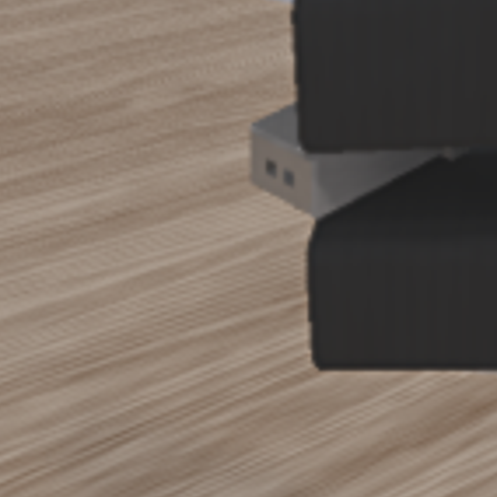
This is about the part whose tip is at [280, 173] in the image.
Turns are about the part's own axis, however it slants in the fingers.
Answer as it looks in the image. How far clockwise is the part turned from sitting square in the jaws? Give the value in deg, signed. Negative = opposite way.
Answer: 4.3
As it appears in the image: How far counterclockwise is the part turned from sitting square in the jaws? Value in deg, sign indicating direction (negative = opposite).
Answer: -4.3
